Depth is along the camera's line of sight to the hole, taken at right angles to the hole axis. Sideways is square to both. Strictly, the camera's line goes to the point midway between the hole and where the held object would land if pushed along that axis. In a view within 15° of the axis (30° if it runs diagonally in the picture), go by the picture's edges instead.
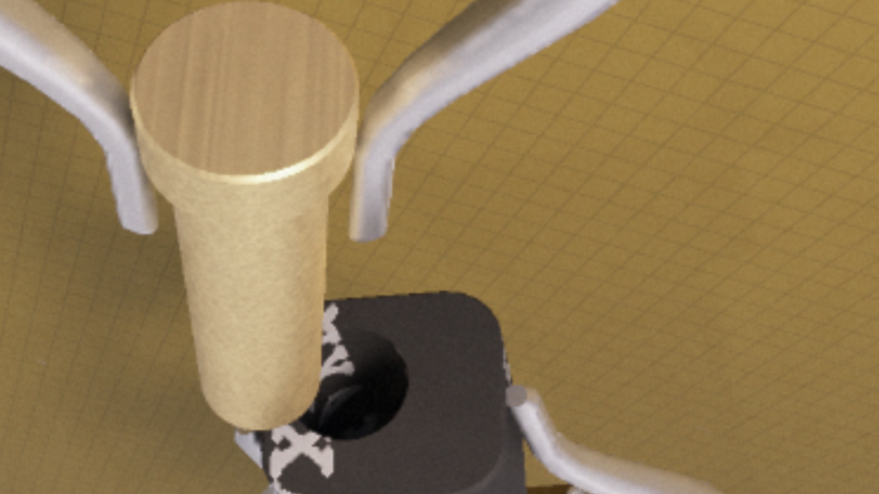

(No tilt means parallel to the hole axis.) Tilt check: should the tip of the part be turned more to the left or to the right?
right
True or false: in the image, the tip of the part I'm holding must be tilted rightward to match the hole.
True
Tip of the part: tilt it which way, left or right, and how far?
11° to the right
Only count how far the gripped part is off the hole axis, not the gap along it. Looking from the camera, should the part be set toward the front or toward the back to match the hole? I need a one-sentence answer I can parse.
It should be set toward the front.
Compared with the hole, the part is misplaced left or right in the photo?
Left
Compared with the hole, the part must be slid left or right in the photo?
Right
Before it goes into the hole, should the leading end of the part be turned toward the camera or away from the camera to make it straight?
toward
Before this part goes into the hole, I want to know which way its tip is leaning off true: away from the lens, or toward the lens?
Away from the lens
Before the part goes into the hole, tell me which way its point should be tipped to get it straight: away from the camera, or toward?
Toward
